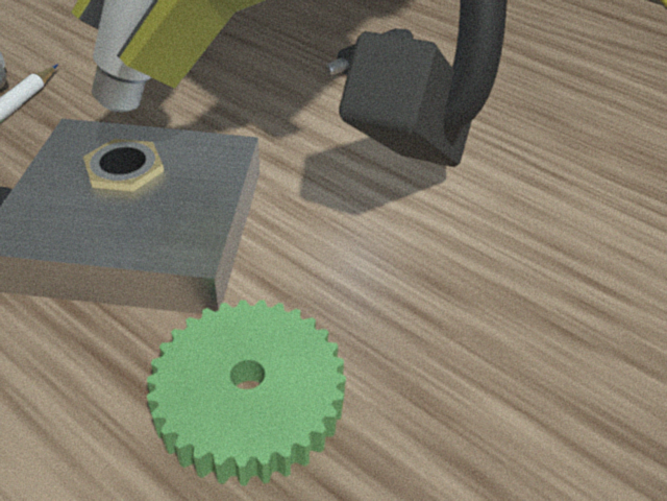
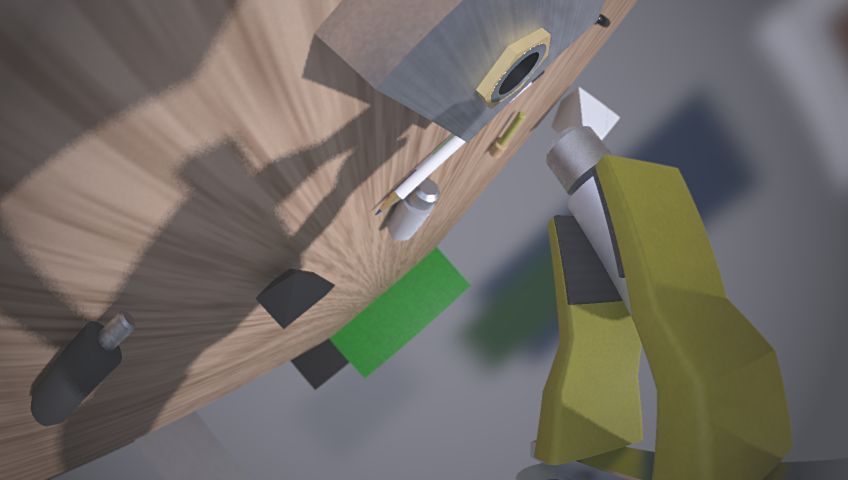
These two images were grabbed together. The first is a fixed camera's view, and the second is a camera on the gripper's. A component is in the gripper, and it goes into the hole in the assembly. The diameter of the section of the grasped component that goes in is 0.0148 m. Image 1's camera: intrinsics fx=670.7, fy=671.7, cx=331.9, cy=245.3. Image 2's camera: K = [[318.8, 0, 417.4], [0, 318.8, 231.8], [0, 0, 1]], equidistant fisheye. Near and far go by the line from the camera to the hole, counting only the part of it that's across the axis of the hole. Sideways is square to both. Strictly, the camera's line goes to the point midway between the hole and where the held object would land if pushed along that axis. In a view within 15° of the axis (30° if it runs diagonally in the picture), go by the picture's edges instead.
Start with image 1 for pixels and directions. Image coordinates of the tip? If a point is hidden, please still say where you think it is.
[114, 102]
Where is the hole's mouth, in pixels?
[122, 160]
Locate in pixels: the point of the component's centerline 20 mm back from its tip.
[128, 46]
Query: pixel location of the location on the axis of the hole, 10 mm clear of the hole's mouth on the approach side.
[117, 135]
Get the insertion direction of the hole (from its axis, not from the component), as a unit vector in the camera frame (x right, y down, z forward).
[-0.05, 0.71, 0.70]
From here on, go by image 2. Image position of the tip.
[564, 139]
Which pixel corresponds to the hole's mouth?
[519, 73]
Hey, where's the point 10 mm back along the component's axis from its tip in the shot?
[588, 170]
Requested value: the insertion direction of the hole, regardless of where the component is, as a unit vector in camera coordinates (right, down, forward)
[-0.66, -0.75, 0.11]
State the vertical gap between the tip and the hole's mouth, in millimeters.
19.9
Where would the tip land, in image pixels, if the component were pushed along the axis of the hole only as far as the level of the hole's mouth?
[508, 84]
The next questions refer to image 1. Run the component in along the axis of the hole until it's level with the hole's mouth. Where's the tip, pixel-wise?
[125, 153]
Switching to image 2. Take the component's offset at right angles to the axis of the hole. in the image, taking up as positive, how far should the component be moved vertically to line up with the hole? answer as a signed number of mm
+4.0 mm
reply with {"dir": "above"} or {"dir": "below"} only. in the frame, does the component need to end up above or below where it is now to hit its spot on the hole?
{"dir": "above"}
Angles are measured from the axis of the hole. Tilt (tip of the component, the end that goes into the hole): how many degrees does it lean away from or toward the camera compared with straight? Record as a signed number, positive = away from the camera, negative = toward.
21°
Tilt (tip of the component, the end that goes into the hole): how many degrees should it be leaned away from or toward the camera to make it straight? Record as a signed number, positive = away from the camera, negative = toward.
-21°
